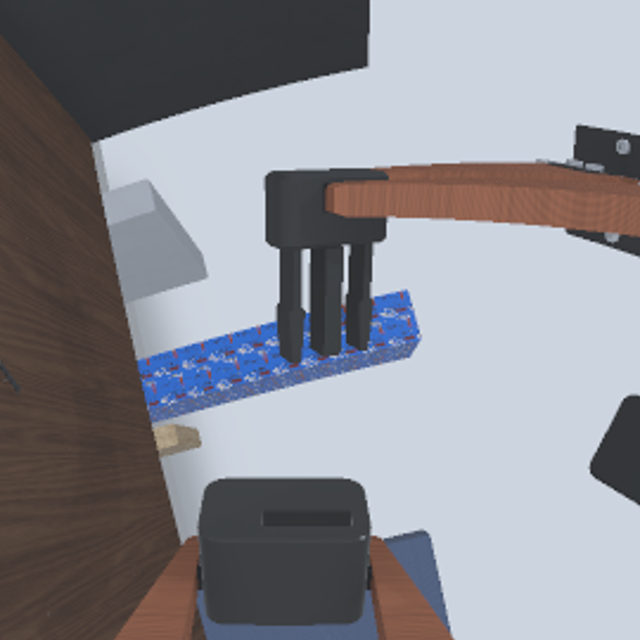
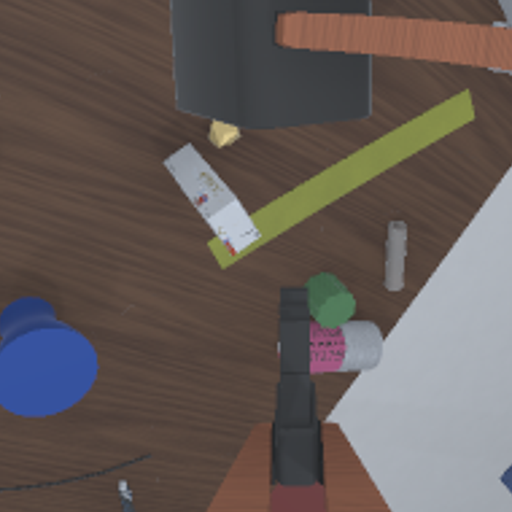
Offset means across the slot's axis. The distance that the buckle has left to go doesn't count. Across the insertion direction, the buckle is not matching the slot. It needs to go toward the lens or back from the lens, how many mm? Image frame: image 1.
Toward the lens, 5.0 mm.

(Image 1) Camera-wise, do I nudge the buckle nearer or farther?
nearer

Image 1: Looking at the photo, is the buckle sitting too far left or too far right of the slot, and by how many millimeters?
Too far right, 2.9 mm

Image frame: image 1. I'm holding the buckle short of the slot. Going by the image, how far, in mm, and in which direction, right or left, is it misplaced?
2.9 mm, right

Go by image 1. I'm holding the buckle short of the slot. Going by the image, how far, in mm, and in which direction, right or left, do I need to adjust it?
2.9 mm, left

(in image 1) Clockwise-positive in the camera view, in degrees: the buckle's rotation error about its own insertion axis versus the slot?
-29°

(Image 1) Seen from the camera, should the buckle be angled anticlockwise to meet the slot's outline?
No

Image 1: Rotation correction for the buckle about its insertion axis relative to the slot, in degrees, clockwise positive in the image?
+29
